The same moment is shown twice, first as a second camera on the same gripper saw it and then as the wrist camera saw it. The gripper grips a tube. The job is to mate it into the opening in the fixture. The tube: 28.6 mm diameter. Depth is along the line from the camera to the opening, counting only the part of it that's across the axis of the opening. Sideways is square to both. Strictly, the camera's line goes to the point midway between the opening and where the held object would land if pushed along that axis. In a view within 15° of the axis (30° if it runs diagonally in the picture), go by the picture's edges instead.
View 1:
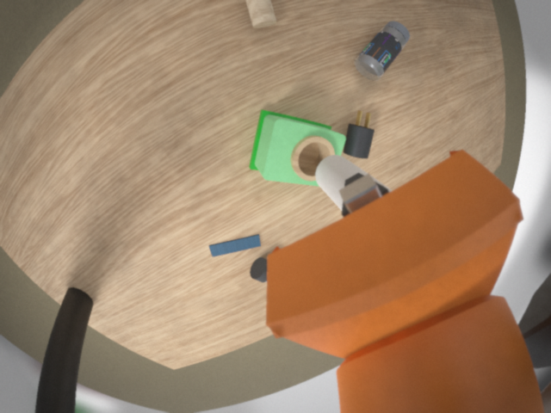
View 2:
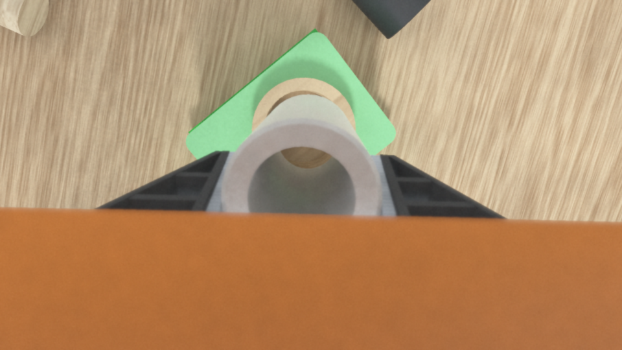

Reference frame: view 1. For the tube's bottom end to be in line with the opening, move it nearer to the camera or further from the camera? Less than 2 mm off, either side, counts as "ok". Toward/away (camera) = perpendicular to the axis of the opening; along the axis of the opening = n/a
ok

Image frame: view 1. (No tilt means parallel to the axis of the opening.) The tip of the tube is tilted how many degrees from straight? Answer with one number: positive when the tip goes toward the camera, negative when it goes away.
-4°

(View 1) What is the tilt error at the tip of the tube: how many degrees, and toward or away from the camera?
4° away from the camera
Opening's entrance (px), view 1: [314, 159]
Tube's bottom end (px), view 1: [333, 173]
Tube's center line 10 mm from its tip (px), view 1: [339, 178]
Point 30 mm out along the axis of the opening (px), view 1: [332, 171]
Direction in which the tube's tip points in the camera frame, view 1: [-0.20, -0.48, 0.86]
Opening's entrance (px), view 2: [304, 130]
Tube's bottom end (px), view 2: [307, 139]
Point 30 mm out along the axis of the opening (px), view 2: [307, 137]
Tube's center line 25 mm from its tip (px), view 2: [306, 154]
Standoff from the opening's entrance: 32.3 mm
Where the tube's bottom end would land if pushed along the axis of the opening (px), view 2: [304, 131]
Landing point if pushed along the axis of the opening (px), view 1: [314, 159]

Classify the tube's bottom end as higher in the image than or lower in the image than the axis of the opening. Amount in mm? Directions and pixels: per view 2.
0.4 mm lower

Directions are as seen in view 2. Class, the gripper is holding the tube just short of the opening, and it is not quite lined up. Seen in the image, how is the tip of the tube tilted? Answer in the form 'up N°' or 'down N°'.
up 3°

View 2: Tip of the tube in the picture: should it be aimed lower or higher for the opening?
lower
